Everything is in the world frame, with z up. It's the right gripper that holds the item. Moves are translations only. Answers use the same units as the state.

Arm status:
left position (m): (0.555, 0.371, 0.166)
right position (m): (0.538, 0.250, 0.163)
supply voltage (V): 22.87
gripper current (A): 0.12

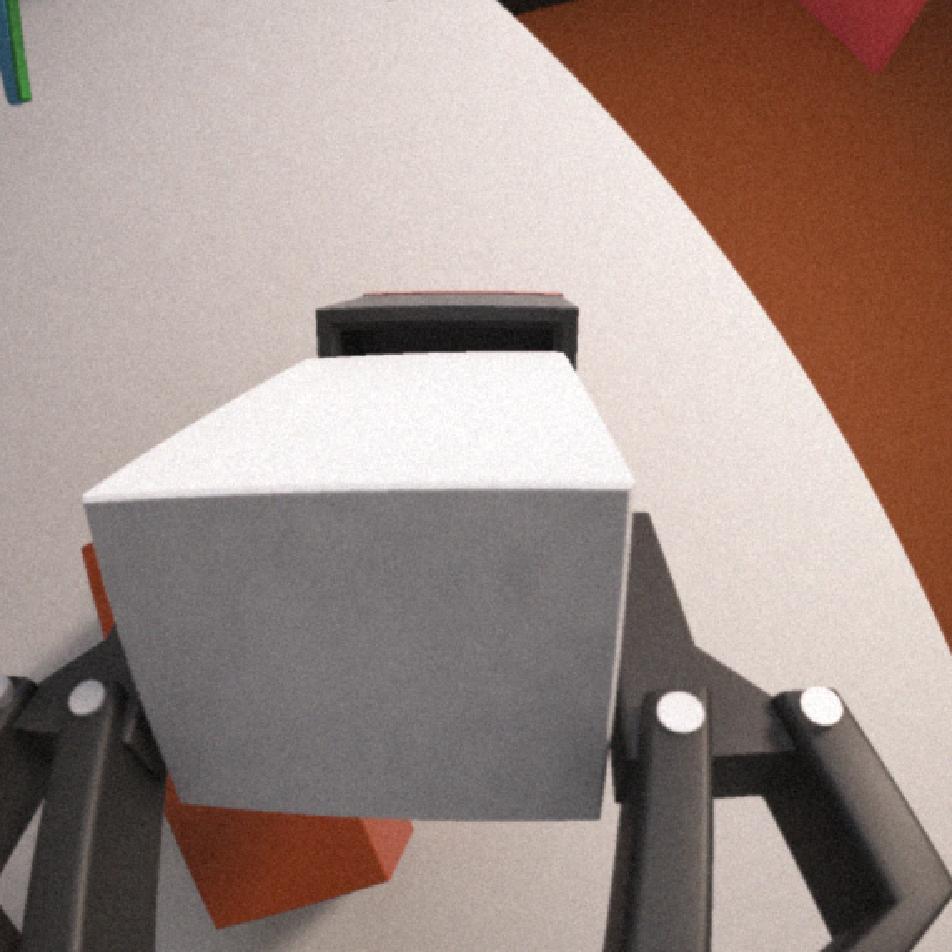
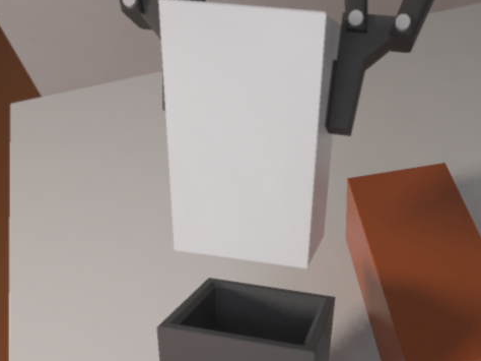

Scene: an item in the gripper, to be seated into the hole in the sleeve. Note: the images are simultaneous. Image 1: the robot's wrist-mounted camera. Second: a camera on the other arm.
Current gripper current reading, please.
0.12 A

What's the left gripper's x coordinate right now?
0.555
